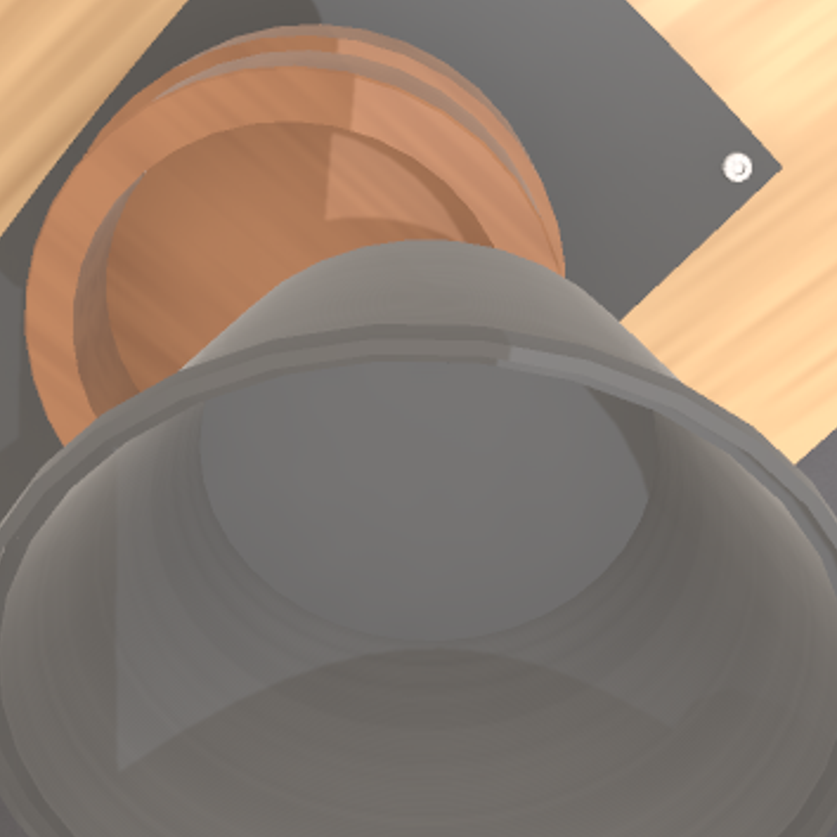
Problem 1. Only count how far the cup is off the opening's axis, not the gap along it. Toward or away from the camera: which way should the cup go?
Toward the camera

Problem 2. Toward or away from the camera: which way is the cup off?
Away from the camera

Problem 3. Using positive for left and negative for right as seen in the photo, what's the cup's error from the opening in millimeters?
-17.5 mm

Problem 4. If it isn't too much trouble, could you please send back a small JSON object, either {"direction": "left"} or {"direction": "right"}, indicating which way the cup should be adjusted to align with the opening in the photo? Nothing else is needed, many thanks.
{"direction": "left"}

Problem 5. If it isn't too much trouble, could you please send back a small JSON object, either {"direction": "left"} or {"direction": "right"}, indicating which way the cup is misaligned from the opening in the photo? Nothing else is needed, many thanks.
{"direction": "right"}

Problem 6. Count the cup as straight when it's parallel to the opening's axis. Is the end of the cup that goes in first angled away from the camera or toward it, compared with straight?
toward

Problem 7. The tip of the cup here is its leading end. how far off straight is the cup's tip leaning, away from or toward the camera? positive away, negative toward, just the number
-6°
